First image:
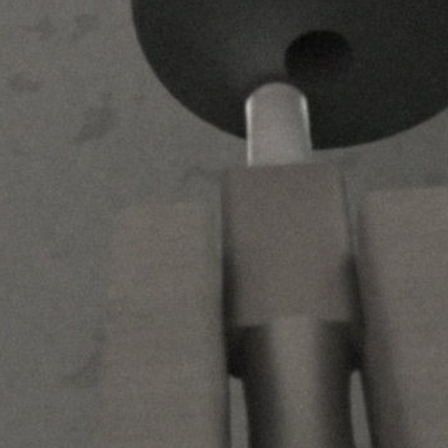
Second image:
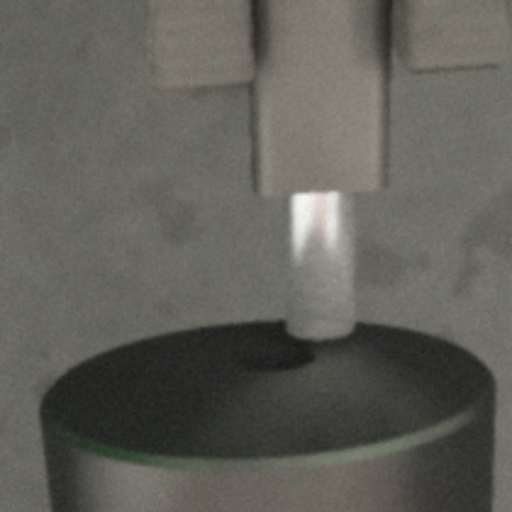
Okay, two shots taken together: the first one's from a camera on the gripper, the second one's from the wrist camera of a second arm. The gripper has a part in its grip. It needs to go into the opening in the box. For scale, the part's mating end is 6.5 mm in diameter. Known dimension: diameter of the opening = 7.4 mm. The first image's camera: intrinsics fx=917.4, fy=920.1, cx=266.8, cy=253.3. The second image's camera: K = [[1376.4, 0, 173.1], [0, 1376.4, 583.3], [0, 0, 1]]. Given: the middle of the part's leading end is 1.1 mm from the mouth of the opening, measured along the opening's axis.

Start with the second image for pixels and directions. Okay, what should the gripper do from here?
Tilt the part's rear end 2° away from the camera, pivoting on its leading end. Move the part 4.4 mm left and 5.5 mm toward the camera. Then push it straight in.

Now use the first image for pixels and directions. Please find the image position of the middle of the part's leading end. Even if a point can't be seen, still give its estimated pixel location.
(276, 105)

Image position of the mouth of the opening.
(318, 58)

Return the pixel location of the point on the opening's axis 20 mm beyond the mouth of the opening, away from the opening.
(339, 197)

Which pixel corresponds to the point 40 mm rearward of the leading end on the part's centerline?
(299, 425)

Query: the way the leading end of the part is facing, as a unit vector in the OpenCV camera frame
[-0.04, -0.75, 0.66]

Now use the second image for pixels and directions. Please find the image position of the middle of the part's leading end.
(320, 329)

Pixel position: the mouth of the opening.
(274, 359)

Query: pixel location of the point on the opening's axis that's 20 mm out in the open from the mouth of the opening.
(264, 135)

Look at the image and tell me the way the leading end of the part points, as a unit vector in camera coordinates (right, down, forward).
[0.06, 0.88, 0.47]

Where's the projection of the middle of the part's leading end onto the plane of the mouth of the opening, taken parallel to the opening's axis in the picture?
(320, 340)

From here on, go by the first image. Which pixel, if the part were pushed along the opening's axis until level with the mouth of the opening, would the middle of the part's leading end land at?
(275, 99)
